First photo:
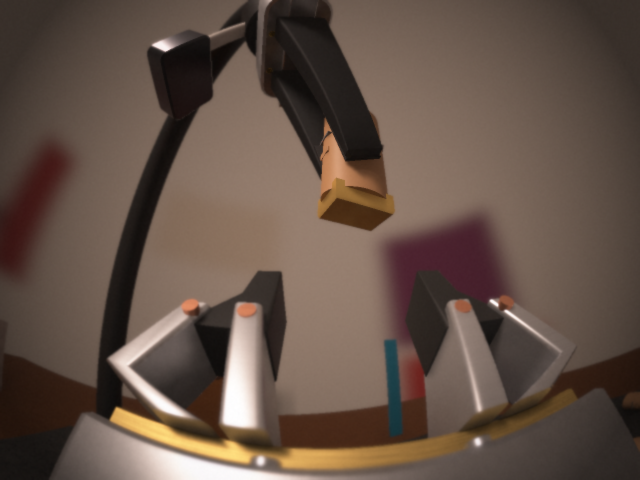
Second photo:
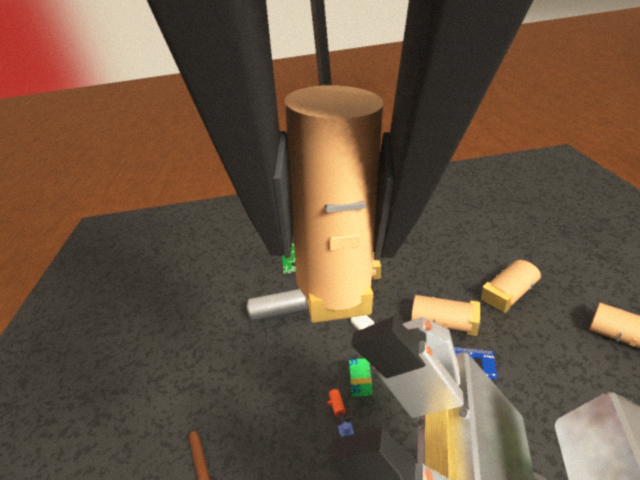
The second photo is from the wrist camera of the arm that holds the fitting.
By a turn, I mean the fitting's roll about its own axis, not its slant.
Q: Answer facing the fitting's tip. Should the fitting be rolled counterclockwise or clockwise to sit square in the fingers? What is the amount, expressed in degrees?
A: 11.9 degrees counterclockwise

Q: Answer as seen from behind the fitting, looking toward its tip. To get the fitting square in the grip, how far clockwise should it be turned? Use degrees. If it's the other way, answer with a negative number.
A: 11.9

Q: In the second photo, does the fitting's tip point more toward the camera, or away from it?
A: Away
